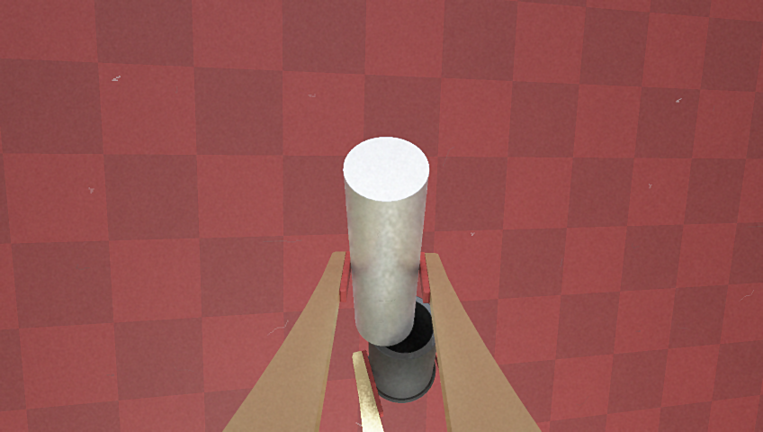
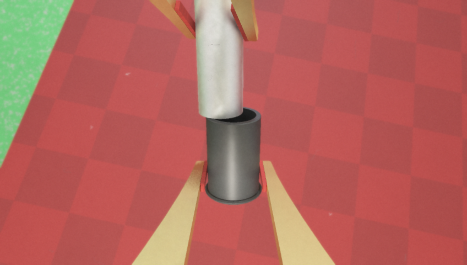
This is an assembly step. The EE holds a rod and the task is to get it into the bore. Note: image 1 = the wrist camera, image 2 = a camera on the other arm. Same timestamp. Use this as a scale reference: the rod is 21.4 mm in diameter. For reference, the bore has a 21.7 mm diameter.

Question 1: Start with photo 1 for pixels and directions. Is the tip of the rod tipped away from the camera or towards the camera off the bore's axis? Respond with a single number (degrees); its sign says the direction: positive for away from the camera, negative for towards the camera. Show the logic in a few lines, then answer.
If it were straight, the rod would be seen about 27° from end-on
It's seen about 27° from end-on
Its tail end leans 27 - 27 = 0°
Answer: 0
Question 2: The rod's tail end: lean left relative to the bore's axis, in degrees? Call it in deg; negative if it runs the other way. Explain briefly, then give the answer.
Tip at (384, 318)
50 mm back along its center line: (385, 241)
If it were straight, that would be at (385, 241)
The difference has a component of 0.0 px right
At about 3.38 px/mm, that's 0.0 / 3.38 = 0.0 mm
Its tail end leans asin(0.0 / 50) = 0° that way
Answer: 0
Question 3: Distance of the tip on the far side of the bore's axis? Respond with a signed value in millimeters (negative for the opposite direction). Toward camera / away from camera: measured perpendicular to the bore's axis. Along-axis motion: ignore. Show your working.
Photo 1: tip at (384, 318), bore at (403, 325)
Photo 2: tip at (220, 111), bore at (233, 114)
Let g be the gap along the axis, d the offset away from photo 1's camera, and s the offset to the right in photo 1
s ≈ -7.2 mm
In photo 1 it looks 1.6 mm out along the axis: 0.44 g + 0.9 d + 0.03 s = 1.6
In photo 2 it looks 1.5 mm out along the axis: 0.94 g + 0.31 d - 0.1 s = 1.5
Solving: g = 0.2 mm, d = 1.9 mm
Answer: 1.9
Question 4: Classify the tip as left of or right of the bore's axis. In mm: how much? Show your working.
Tip at (384, 318), bore at (403, 325)
Gap along the axis ≈ 0.2 mm
Pushed straight in, it lands at (384, 319)
Its miss has a component of 19.7 px left
Scale that way ≈ 2.74 px/mm
Offset = 19.7 / 2.74 = 7.2 mm
Answer: 7.2 mm left
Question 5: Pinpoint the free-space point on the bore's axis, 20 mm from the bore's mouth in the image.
(405, 298)
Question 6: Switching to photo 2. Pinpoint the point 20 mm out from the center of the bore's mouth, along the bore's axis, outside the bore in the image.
(233, 72)
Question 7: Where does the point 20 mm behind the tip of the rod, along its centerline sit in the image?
(220, 70)
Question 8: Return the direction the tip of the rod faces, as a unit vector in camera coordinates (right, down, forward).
[0.00, 0.93, 0.38]
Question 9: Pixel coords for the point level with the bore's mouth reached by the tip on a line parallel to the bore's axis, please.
(220, 111)
